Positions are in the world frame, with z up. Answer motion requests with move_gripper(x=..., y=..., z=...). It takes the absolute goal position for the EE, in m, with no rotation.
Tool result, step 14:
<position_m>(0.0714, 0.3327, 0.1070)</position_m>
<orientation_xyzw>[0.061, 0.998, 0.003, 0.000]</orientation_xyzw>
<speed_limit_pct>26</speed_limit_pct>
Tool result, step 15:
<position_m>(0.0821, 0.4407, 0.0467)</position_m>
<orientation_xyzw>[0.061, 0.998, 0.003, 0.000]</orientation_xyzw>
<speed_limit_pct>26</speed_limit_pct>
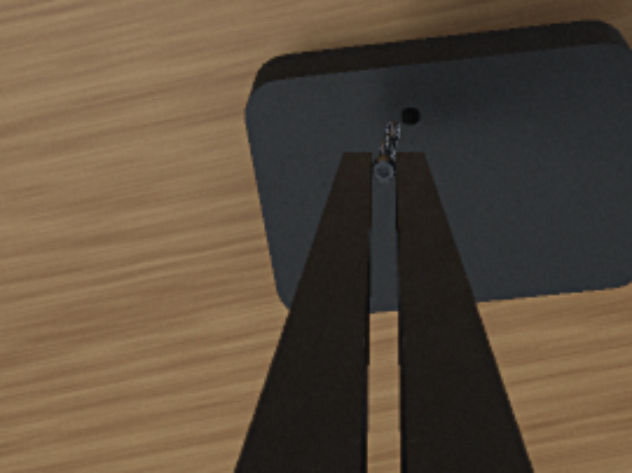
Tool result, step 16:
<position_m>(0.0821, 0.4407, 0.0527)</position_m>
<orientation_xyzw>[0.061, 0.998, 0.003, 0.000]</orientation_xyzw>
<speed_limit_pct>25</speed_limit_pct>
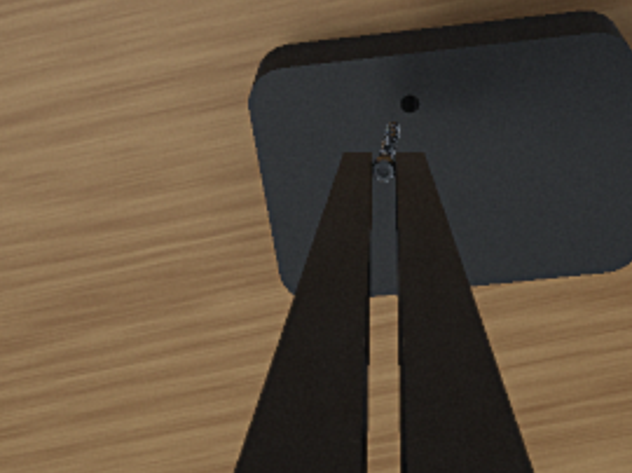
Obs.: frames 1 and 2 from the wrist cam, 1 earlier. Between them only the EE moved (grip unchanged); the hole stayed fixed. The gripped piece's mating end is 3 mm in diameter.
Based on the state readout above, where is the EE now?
(0.0821, 0.4407, 0.0527)
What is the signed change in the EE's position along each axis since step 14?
(0.0107, 0.1080, -0.0543)
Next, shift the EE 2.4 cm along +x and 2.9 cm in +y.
move_gripper(x=0.1061, y=0.4697, z=0.0527)
